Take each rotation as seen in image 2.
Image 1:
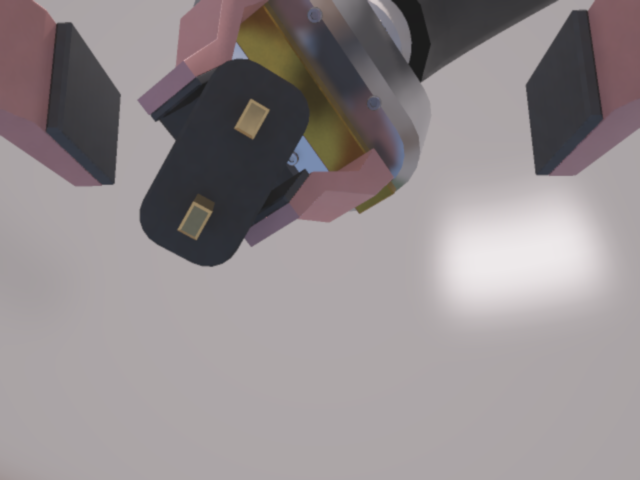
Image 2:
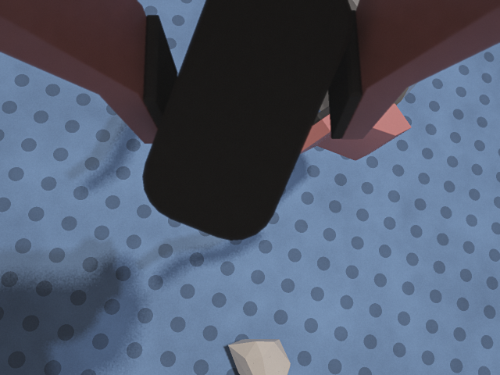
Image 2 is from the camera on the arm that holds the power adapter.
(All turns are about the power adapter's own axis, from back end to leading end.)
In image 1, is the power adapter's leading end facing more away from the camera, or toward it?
Toward
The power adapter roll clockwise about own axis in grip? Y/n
Yes
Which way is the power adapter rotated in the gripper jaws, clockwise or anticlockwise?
Clockwise
